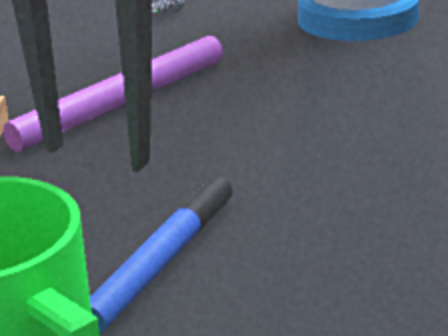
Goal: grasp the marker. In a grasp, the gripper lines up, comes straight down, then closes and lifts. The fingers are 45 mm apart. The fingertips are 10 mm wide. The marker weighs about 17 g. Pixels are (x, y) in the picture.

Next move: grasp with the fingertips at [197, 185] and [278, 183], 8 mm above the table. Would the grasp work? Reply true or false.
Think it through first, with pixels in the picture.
Way in: clear.
The fingers overlap it by 8 mm from their tips.
They only catch its edge, so the first finger pushes it aside.
Answer: false
